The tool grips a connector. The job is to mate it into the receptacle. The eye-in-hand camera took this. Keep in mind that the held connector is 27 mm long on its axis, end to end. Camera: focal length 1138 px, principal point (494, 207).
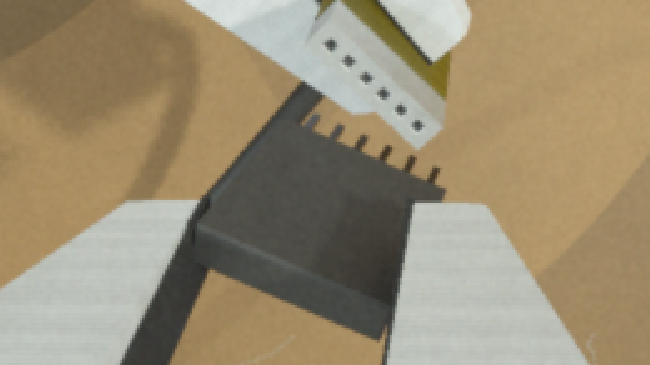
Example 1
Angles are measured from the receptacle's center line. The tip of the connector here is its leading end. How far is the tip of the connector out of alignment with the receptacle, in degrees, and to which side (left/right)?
9 degrees, right

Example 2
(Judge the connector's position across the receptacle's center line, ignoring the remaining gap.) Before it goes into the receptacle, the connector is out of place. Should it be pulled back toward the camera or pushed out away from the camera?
Pulled back

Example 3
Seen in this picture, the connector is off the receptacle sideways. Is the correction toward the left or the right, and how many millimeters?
Toward the left, 1.5 mm

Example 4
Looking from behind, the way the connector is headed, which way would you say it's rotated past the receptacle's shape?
Counterclockwise.

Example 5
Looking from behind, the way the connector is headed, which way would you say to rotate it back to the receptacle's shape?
Clockwise.

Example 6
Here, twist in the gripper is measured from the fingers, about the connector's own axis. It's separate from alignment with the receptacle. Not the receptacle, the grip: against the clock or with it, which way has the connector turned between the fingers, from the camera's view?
with

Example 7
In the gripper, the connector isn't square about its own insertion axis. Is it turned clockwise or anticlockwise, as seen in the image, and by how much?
clockwise, 22°

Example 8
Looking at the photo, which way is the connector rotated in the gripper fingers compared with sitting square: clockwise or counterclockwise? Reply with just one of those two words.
clockwise
